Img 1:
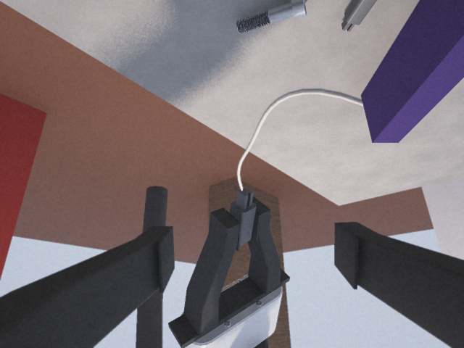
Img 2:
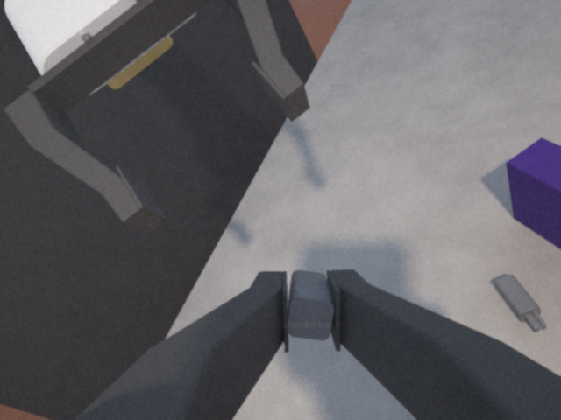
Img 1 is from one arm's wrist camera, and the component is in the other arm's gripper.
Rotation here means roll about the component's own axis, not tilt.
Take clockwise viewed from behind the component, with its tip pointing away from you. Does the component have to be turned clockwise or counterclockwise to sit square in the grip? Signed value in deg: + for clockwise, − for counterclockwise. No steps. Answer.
-8
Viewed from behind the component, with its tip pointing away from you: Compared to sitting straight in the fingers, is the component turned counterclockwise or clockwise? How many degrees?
Clockwise, 8°
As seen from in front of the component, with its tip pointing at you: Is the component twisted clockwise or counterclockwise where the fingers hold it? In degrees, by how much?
Counterclockwise, 8°
